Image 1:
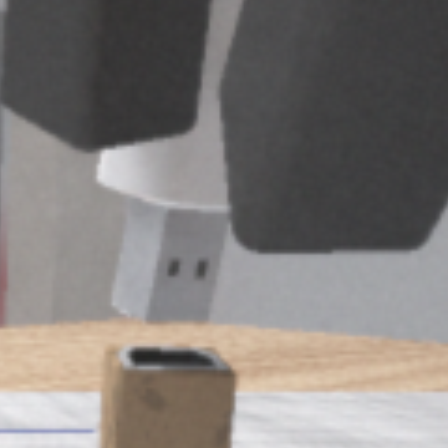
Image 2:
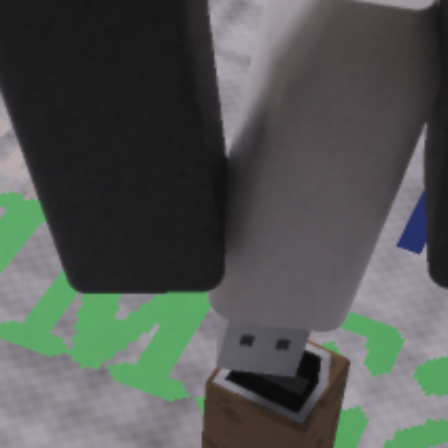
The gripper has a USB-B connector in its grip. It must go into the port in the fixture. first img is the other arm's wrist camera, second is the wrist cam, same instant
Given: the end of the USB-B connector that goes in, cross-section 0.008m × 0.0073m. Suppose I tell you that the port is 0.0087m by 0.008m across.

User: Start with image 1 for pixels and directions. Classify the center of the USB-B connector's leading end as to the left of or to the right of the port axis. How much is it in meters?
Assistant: 0.0018 m left
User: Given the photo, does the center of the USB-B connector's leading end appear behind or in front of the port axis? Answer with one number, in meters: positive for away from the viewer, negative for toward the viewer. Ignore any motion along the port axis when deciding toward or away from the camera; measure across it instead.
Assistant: -0.0022
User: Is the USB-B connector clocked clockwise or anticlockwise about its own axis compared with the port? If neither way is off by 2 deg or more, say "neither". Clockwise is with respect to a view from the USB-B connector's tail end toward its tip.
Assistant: anticlockwise
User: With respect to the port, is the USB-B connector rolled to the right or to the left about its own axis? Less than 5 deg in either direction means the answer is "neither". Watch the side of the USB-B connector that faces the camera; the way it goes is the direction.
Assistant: right
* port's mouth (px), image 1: (169, 357)
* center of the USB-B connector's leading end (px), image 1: (153, 313)
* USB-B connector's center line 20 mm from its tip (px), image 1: (193, 117)
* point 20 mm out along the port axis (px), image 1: (182, 163)
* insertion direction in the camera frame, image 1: [-0.02, 0.96, 0.27]
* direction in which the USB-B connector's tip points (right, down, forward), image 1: [-0.15, 0.95, 0.28]
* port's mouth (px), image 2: (278, 370)
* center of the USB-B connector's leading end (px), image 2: (255, 344)
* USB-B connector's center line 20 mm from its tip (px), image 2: (294, 221)
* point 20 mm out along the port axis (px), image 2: (296, 241)
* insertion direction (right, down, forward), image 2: [-0.08, 0.58, 0.81]
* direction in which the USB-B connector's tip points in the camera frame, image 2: [-0.19, 0.51, 0.84]
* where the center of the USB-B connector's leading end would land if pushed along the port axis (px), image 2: (252, 373)
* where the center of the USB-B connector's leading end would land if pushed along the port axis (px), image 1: (150, 361)
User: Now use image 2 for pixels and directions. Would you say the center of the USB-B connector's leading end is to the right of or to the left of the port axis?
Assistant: left
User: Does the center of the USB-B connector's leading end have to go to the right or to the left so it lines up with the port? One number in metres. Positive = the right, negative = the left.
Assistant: 0.0028
